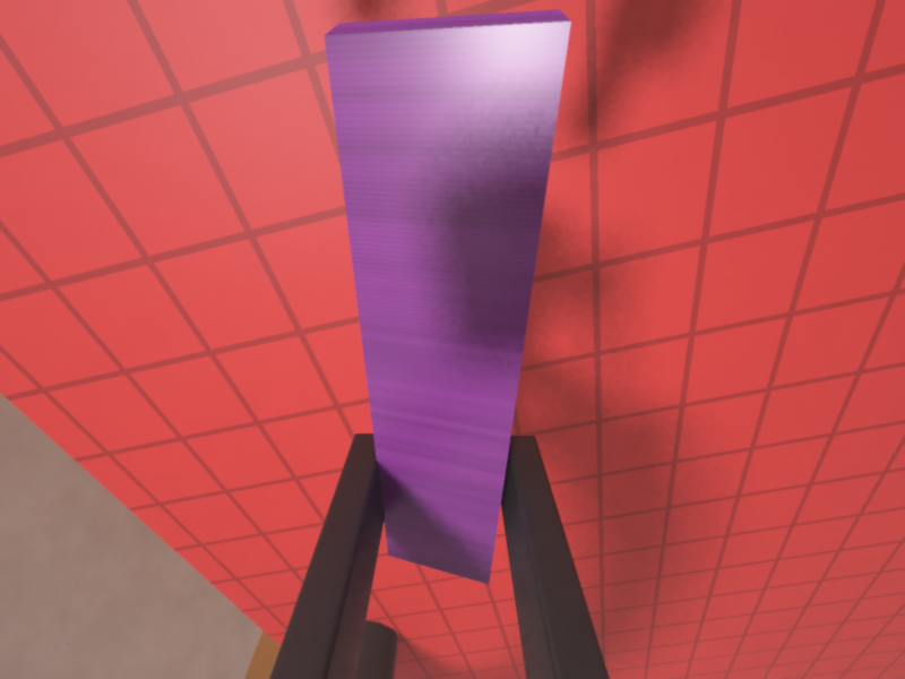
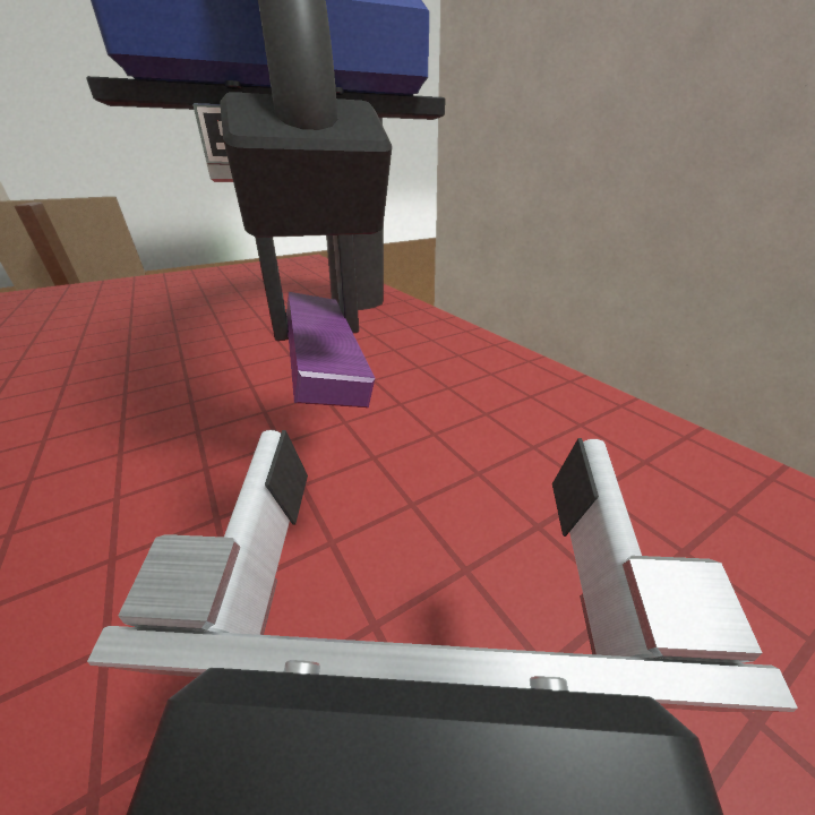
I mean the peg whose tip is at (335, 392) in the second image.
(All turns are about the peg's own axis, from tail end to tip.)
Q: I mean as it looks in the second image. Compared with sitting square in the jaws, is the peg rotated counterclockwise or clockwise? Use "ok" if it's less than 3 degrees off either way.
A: Clockwise

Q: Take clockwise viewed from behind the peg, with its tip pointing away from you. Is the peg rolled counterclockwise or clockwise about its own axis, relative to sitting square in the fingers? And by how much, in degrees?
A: 14 degrees counterclockwise

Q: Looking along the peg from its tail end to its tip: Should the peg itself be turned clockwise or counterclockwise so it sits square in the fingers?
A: Clockwise

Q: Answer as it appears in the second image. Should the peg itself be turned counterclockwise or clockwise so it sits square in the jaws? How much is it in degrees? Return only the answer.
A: 14 degrees counterclockwise
